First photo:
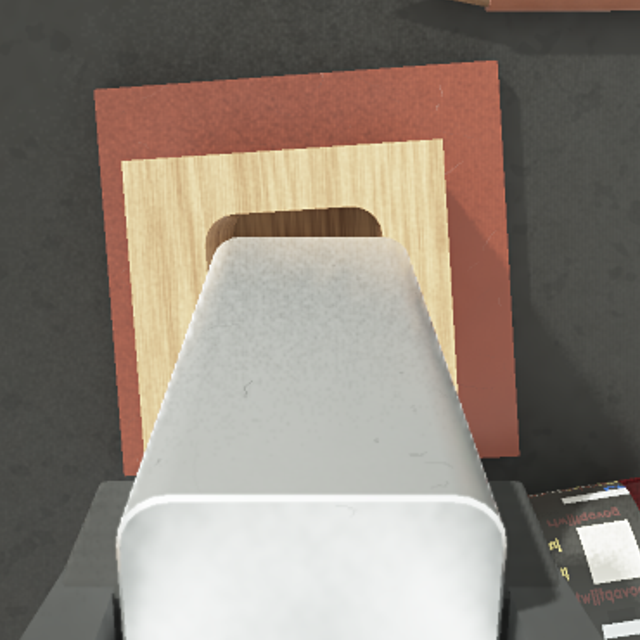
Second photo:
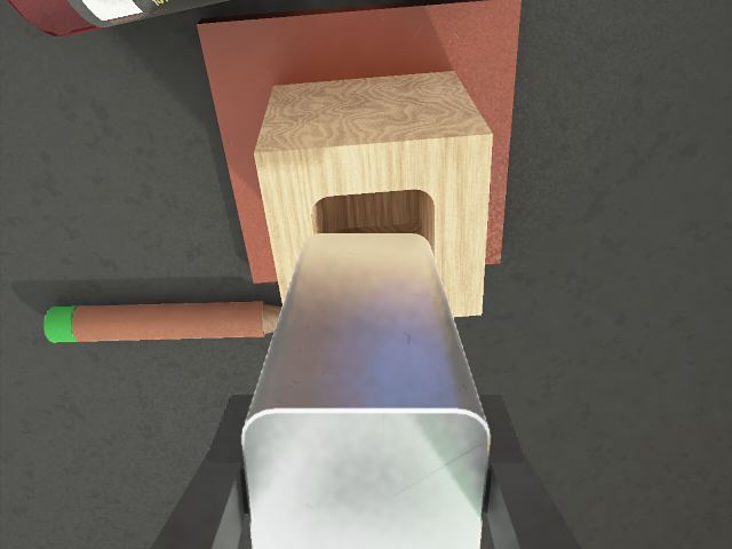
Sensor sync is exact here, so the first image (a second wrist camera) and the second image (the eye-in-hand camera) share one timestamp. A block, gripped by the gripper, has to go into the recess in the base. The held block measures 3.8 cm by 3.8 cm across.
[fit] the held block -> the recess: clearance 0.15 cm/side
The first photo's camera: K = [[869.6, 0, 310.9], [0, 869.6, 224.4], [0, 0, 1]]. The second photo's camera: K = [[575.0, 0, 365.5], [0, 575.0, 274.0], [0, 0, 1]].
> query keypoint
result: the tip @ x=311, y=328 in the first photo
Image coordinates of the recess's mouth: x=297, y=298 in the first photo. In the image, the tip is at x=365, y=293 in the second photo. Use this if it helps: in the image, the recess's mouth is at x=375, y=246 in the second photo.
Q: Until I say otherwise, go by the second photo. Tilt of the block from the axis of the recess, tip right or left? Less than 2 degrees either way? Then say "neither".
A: neither
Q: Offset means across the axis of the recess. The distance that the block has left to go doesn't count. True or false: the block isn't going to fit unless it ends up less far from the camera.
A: False
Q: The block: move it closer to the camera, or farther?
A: Farther
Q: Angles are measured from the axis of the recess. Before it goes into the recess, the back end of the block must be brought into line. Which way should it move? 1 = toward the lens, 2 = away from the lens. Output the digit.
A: 2
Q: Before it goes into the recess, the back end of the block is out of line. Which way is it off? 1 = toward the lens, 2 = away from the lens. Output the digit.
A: 1
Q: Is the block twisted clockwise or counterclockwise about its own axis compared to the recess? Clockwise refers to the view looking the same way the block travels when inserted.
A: clockwise
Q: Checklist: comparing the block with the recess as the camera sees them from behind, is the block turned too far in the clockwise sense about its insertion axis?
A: Yes
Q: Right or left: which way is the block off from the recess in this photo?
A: It's off to the left.
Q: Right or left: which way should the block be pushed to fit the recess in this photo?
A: It should be pushed to the right.
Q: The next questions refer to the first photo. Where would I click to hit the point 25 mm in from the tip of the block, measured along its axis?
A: x=311, y=386
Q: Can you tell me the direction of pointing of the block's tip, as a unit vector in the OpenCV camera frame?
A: [0.00, -0.27, 0.96]
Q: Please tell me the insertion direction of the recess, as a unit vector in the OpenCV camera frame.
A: [0.05, -0.05, 1.00]
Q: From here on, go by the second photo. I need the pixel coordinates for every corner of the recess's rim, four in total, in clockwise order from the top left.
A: x=308, y=197, x=434, y=187, x=434, y=289, x=322, y=298
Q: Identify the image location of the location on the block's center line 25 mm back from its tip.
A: x=365, y=331
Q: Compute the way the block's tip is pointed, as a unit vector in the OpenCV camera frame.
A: [0.00, -0.37, 0.93]
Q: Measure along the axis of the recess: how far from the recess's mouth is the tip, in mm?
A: 30 mm
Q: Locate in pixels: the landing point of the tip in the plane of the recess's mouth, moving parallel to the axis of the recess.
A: x=362, y=242
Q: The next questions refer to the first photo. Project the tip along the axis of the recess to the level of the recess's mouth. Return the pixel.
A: x=317, y=306
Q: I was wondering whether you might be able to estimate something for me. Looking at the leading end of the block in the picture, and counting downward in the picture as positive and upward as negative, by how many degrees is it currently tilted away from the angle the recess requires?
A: -13°
